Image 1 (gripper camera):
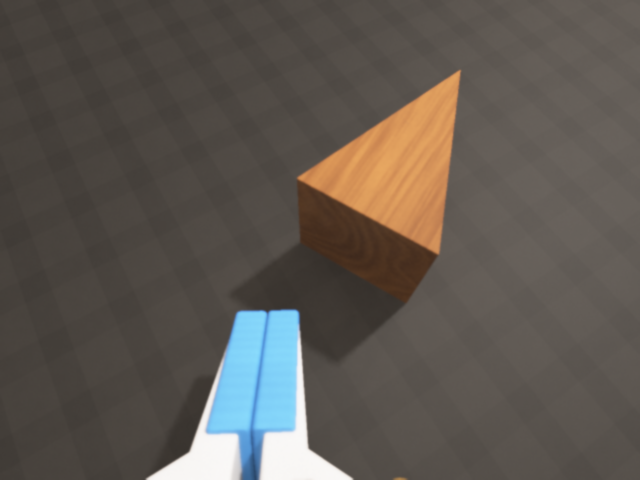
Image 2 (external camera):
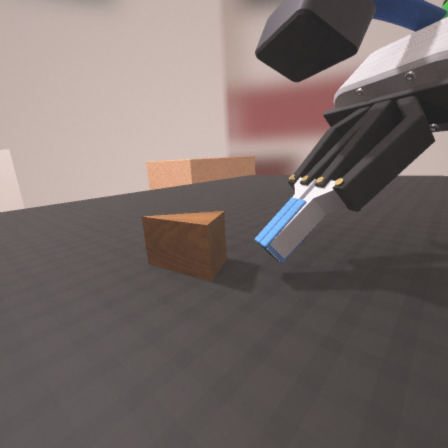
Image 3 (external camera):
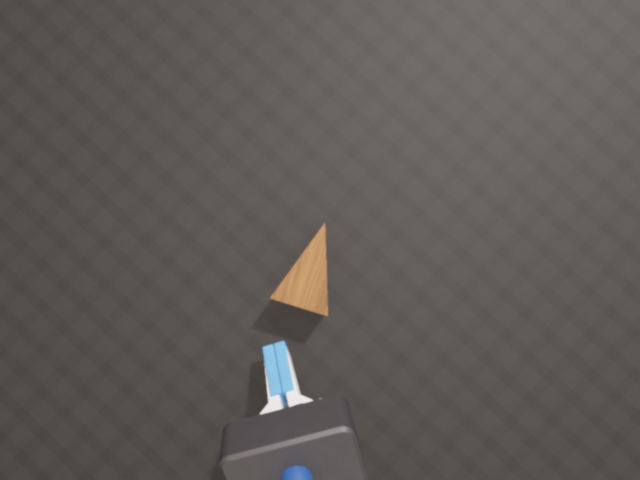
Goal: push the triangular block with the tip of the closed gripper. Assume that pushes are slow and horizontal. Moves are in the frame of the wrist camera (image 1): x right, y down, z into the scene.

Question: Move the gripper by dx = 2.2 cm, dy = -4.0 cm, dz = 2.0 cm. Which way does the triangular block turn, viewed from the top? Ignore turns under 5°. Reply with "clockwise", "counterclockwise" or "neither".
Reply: clockwise

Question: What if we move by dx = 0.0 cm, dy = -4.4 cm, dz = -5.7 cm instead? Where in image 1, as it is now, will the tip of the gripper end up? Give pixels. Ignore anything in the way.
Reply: [213, 81]

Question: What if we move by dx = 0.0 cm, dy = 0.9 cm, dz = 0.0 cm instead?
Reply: [269, 376]

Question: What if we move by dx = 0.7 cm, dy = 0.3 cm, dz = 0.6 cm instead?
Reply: [297, 346]

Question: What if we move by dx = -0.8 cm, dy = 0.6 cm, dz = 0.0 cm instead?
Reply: [237, 366]

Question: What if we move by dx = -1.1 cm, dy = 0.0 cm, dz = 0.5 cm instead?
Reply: [229, 336]
